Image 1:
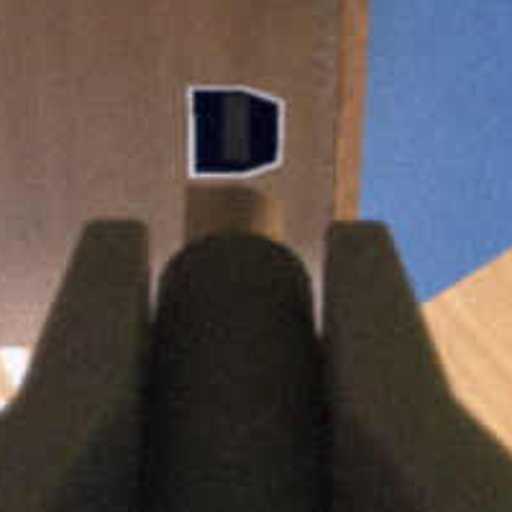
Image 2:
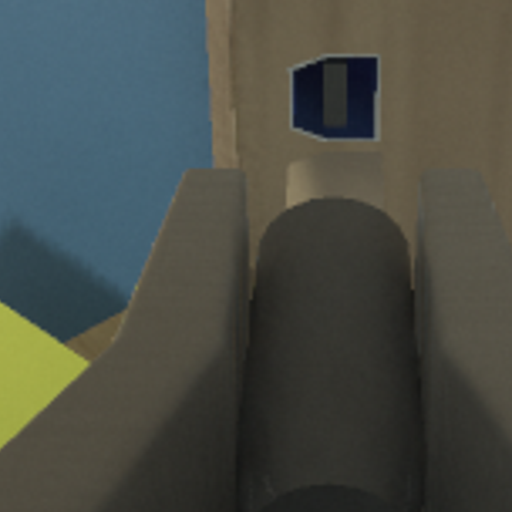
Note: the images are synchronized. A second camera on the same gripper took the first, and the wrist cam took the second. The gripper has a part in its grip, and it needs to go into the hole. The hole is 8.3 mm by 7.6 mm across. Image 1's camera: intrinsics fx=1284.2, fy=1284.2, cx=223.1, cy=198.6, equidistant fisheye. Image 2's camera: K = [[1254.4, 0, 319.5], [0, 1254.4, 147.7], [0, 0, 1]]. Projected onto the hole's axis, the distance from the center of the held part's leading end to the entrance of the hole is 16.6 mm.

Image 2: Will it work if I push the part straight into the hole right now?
Yes. It's lined up and straight, so guide it straight in.
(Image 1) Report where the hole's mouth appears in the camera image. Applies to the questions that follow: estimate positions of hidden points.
(235, 132)
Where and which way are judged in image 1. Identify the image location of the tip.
(234, 228)
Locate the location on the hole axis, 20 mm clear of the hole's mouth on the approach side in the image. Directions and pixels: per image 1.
(235, 251)
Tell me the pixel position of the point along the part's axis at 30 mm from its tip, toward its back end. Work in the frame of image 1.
(235, 493)
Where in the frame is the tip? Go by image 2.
(335, 193)
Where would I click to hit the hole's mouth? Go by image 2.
(334, 98)
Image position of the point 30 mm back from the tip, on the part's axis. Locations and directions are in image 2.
(330, 458)
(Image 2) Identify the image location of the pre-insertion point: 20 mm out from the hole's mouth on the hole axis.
(333, 216)
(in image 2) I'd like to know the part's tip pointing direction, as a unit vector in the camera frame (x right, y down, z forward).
[0.02, -0.49, 0.87]
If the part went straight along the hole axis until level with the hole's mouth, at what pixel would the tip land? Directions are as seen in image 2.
(335, 98)
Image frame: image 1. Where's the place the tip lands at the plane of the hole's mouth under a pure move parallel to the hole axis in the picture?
(234, 132)
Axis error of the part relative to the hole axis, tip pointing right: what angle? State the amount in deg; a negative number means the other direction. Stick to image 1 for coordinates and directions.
0
